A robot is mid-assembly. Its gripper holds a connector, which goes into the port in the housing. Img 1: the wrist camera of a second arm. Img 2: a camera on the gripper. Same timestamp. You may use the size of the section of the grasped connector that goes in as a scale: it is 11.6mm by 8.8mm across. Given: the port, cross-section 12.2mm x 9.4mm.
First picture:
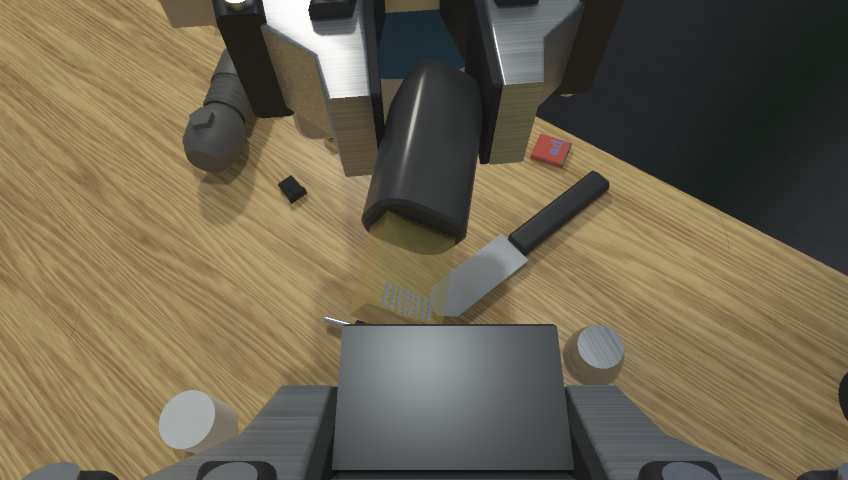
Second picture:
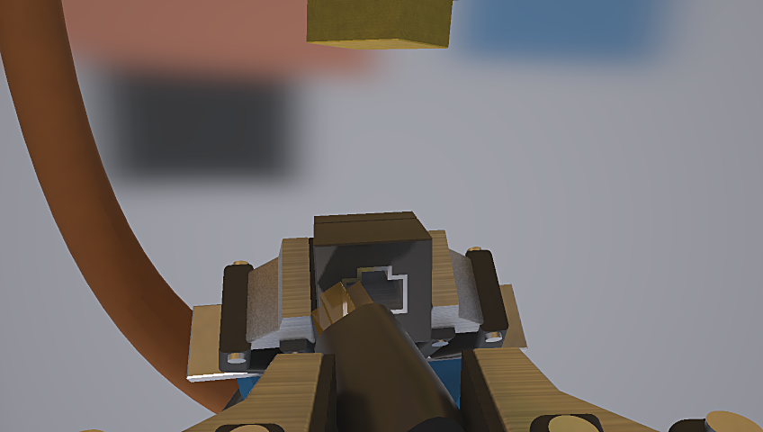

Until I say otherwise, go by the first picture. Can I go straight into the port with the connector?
No. Tilt the connector's back end 9° left, pivoting on its tip. Turn it 28° clockwise, as seen from its back end. Shift the connector 7.1 mm right. Then slide it straight in.
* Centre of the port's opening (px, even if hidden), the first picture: (445, 352)
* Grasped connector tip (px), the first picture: (394, 323)
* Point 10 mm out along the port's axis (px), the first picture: (444, 285)
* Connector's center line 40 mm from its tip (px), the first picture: (436, 108)
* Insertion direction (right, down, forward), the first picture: [0.00, 0.89, -0.46]
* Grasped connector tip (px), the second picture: (343, 308)
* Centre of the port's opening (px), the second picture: (375, 296)
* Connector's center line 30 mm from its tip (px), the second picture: (385, 394)
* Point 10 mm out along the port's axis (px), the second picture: (381, 317)
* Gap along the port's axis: 4.2 mm
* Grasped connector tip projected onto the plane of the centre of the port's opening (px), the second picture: (342, 299)
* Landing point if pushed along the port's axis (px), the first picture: (393, 352)
